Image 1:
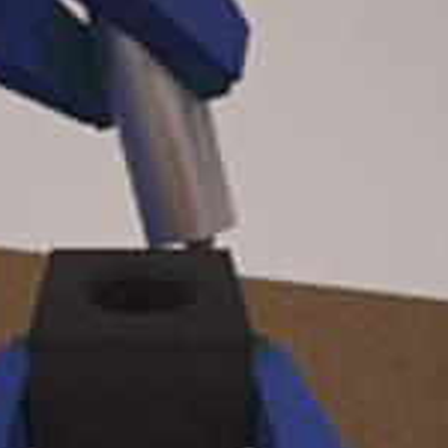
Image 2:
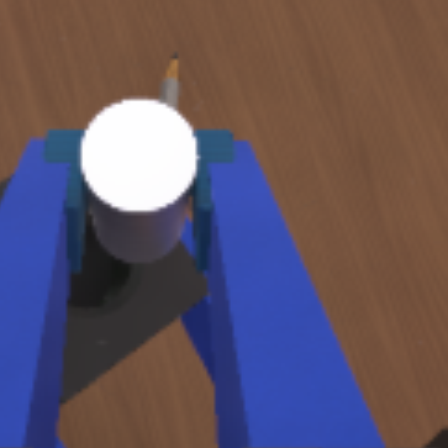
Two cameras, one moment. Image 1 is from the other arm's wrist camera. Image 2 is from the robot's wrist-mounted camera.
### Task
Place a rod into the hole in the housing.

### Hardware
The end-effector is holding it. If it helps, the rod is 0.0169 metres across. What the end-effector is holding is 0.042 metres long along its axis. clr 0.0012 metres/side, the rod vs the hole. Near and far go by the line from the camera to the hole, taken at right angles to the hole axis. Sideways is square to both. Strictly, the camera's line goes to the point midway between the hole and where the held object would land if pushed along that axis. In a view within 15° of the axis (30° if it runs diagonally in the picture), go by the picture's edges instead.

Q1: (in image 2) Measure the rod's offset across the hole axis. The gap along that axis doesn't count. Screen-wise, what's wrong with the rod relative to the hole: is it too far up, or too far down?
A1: It's too far up on the screen.

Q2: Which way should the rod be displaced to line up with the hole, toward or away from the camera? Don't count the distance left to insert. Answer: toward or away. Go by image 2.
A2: toward

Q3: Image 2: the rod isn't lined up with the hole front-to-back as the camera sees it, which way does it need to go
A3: forward, toward the camera

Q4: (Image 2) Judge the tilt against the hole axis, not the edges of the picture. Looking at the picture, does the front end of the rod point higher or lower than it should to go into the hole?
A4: lower

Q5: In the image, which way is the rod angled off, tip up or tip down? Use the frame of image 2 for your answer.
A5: Tip down

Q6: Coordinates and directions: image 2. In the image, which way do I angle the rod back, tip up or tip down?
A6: Tip up

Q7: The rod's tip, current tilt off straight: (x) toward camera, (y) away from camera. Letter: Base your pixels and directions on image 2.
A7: y

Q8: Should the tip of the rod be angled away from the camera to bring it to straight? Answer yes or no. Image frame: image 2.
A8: no

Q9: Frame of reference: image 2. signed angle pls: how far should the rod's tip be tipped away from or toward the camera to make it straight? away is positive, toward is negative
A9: -16.1°
